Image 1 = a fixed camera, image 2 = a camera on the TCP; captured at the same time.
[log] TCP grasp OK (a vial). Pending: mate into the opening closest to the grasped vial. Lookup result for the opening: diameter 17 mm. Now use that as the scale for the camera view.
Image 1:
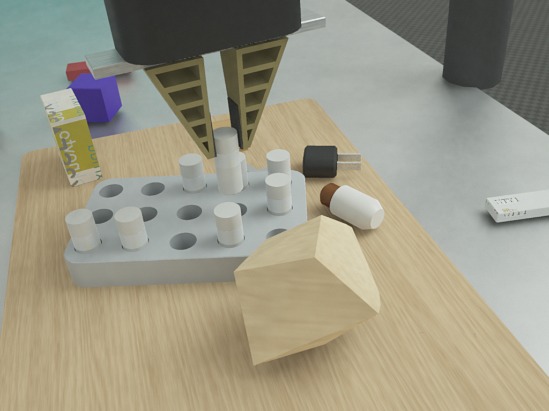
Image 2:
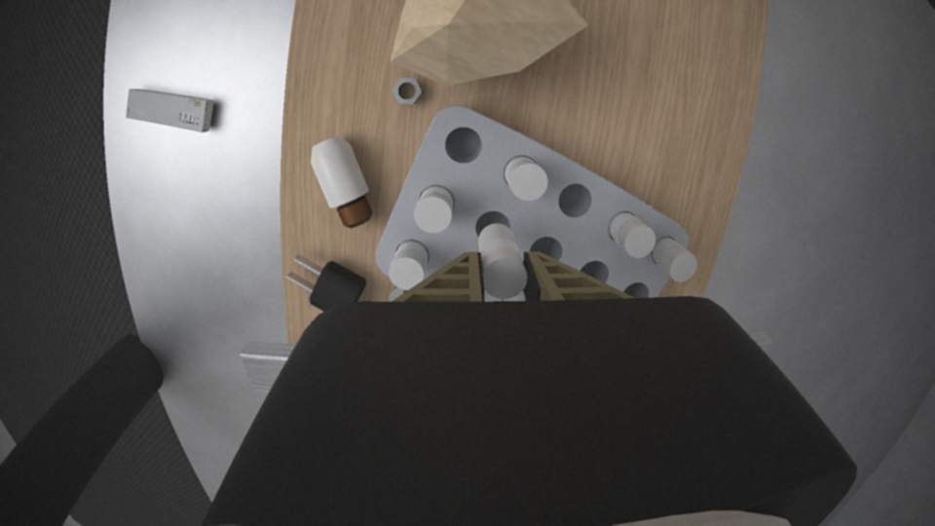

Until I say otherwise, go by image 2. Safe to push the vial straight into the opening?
Yes. It's lined up and straight, so guide it straight in.
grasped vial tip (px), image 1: (230, 189)
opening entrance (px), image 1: (234, 210)
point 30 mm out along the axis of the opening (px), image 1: (229, 172)
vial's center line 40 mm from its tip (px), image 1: (223, 134)
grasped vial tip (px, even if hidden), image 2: (496, 239)
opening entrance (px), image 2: (493, 227)
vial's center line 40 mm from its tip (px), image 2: (504, 278)
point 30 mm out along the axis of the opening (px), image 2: (497, 250)
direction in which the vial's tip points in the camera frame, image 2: [0.01, -0.38, 0.92]
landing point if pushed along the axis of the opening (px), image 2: (493, 228)
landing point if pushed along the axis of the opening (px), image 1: (233, 210)
